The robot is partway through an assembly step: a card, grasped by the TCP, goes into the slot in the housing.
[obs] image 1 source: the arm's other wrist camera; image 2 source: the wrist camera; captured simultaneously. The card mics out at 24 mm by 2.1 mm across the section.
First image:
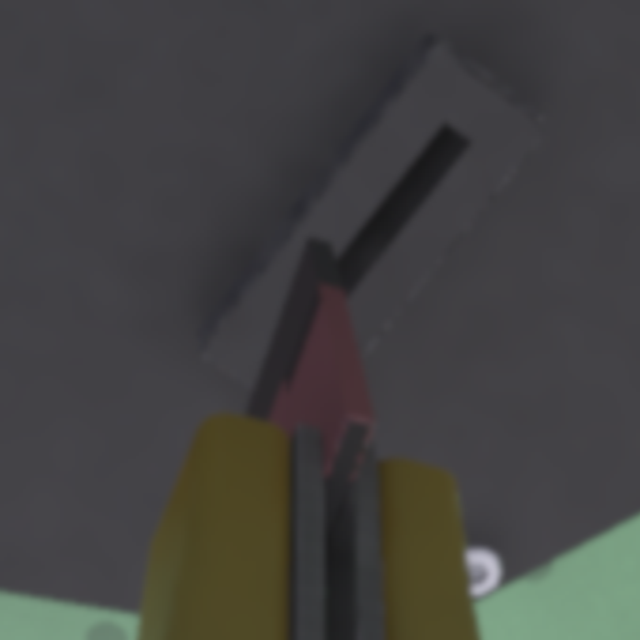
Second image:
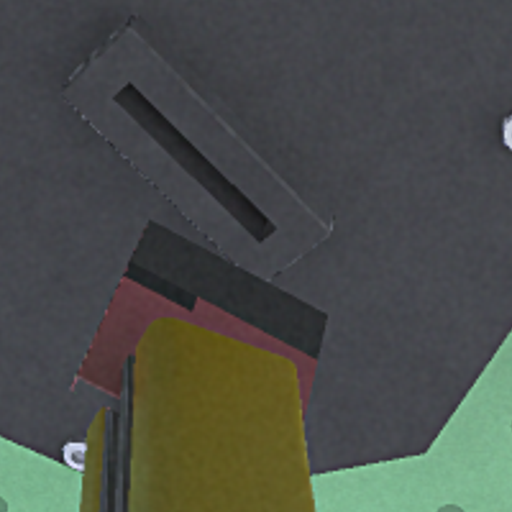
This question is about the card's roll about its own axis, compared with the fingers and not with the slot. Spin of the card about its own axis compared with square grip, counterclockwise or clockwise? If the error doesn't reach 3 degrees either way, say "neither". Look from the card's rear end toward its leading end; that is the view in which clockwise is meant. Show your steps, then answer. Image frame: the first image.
Across its leading end, its midline runs from (263, 360) to (286, 366)
Square in the fingers, that would run from (263, 360) to (286, 366)
So it's rolled about 0°
Final answer: neither
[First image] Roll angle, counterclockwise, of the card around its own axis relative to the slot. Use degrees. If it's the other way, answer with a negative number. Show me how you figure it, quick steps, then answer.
Across its leading end, its midline runs from (263, 360) to (286, 366)
Matched to the slot, that would run from (265, 357) to (284, 369)
So it's rolled about 18° counterclockwise
Final answer: 18
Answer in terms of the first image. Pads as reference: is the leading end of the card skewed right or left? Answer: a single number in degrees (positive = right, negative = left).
-1
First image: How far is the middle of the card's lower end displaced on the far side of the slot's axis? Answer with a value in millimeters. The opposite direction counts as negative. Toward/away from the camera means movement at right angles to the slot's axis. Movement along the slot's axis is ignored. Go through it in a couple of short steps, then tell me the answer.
The first image: leading end at (274, 363), slot at (369, 244)
The second image: leading end at (236, 272), slot at (196, 164)
Let g be the gap along the axis, d the offset away from the first image's camera, and s the offset to the right in the first image
s ≈ -10.1 mm
In the first image it looks 7.5 mm out along the axis: 0.4 g + 0.92 d + 0.07 s = 7.5
In the second image it looks 9.6 mm out along the axis: 0.5 g - 0.37 d - 0.79 s = 9.6
Solving: g = 7.4 mm, d = 5.7 mm
Final answer: 5.7
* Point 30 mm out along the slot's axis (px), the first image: (412, 401)
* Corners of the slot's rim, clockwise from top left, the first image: (444, 121), (472, 141), (298, 360), (270, 342)
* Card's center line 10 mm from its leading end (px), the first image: (283, 417)
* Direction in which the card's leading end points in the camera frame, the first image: [-0.08, -0.52, 0.85]
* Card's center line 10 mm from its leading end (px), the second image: (220, 318)
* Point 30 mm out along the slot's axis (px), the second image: (136, 300)
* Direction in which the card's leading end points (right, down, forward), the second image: [0.20, -0.60, 0.78]
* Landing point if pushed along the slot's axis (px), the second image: (247, 241)
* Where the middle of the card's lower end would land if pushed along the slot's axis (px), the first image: (269, 326)
